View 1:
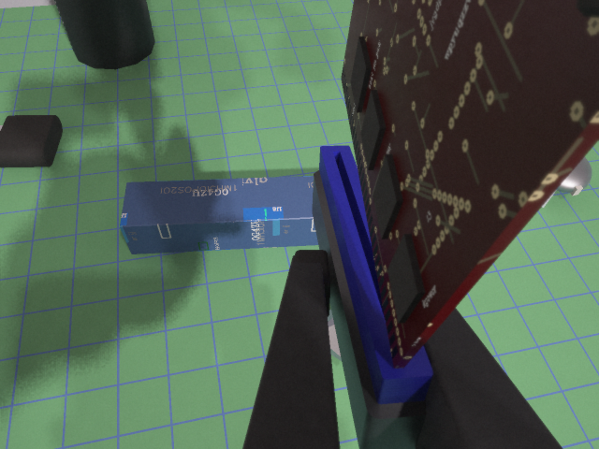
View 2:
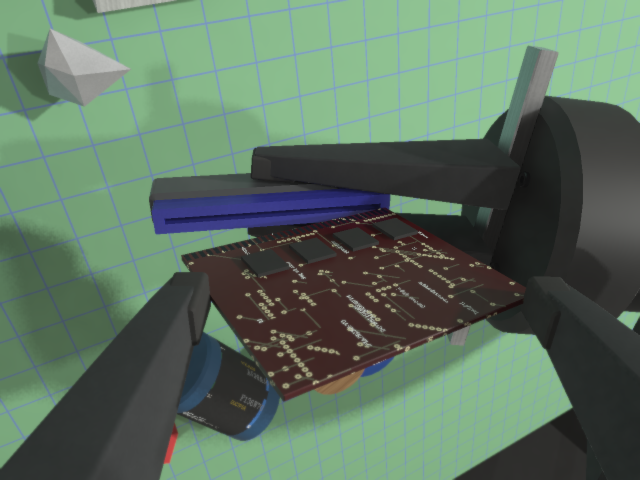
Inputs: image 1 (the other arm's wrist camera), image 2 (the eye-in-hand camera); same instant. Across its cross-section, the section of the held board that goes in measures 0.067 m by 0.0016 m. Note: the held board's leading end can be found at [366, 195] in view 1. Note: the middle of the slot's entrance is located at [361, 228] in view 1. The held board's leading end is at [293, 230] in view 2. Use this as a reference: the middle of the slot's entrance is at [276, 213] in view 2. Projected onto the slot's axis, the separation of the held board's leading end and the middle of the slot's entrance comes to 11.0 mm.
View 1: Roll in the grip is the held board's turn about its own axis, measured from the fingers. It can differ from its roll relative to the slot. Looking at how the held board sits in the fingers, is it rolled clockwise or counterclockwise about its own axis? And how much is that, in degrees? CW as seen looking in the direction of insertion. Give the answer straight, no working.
0 degrees
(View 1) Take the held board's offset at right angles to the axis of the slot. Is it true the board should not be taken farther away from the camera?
No
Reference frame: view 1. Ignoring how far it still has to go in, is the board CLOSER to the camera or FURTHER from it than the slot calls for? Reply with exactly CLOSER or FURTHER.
CLOSER
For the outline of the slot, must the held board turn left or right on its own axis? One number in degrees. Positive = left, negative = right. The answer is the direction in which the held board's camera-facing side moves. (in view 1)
0
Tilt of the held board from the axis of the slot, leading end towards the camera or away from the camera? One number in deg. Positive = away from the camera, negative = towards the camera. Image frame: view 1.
+18
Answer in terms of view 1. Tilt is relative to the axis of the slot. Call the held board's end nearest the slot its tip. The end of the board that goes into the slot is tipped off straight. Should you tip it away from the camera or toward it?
toward
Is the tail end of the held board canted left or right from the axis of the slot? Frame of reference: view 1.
Right
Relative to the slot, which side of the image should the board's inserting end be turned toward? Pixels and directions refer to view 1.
Right
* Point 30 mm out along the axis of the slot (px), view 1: [378, 94]
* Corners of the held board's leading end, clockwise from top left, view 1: [341, 82], [348, 82], [402, 360], [392, 361]
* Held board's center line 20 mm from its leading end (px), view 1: [388, 120]
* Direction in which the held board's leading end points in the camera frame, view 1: [-0.06, 0.53, 0.84]
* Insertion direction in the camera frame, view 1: [-0.02, 0.78, 0.63]
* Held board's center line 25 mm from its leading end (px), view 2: [340, 268]
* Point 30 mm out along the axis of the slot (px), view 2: [292, 261]
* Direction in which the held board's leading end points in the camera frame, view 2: [-0.52, -0.41, 0.75]
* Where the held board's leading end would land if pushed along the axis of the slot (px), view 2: [287, 215]
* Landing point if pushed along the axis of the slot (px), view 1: [360, 239]
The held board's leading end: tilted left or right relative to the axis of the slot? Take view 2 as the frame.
Left
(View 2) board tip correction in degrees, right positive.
18
